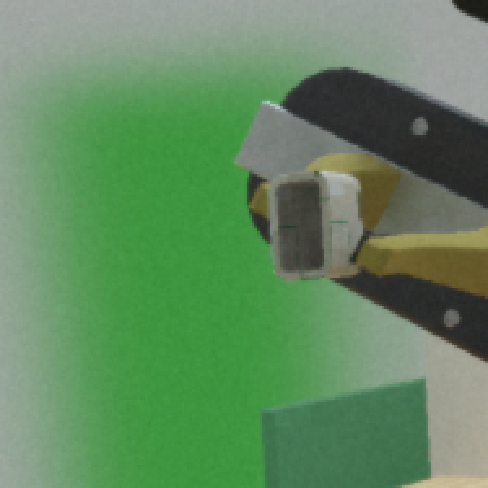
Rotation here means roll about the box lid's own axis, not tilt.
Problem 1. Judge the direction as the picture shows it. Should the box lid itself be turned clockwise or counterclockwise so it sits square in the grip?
clockwise

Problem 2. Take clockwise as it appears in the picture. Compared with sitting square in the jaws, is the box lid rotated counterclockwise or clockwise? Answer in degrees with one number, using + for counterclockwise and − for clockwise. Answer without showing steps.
31

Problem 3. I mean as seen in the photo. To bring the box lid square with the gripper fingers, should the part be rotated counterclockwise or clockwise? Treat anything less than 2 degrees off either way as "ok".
clockwise

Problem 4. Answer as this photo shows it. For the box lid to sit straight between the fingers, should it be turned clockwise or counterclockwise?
clockwise
